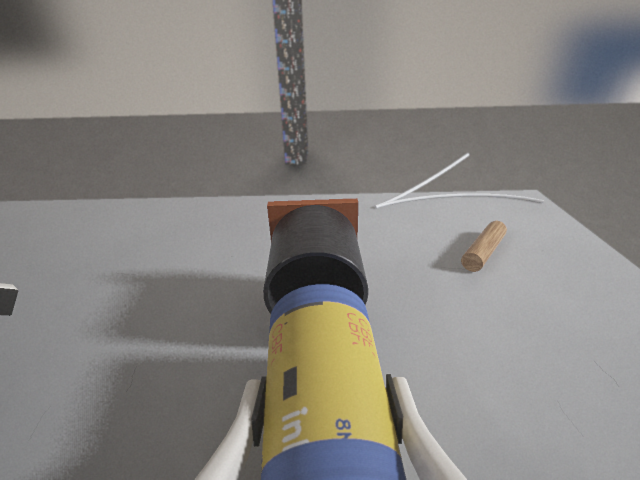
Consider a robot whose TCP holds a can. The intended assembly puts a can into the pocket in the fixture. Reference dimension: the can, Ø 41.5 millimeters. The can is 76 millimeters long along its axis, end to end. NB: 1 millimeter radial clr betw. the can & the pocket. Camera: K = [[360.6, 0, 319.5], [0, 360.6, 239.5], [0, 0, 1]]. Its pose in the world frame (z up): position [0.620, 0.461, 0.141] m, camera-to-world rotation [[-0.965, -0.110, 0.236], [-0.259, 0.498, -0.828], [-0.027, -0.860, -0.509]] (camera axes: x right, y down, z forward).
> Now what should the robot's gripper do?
Tilt the can's tail end 2° to the left and 5° toward the viewer, pivoting on its leading end. Shift the can 0.9 mm to the left and 2.6 mm toward the viewer. Then guide it straight in.
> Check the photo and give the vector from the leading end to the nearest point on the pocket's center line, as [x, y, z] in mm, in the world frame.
[0.9, 0.3, 2.6]
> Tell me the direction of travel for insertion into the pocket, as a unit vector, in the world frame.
[0.29, -0.96, 0.00]
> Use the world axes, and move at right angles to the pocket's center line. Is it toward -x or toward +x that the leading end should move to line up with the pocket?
+x
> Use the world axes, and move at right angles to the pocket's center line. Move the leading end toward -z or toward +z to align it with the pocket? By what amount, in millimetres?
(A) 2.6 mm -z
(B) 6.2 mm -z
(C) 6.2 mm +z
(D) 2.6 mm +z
D
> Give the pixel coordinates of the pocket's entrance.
[316, 296]
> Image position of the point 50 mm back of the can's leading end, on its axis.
[329, 435]
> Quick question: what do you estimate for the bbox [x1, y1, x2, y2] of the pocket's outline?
[268, 256, 363, 330]
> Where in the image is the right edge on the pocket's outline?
[363, 294]
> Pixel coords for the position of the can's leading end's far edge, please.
[319, 344]
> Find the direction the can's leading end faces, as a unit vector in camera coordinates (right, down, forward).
[-0.07, -0.58, 0.81]
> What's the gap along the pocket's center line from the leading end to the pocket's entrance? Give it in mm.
10.9 mm
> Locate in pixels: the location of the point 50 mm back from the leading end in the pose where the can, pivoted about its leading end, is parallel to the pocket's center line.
[323, 427]
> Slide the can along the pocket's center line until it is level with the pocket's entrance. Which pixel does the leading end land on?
[318, 300]
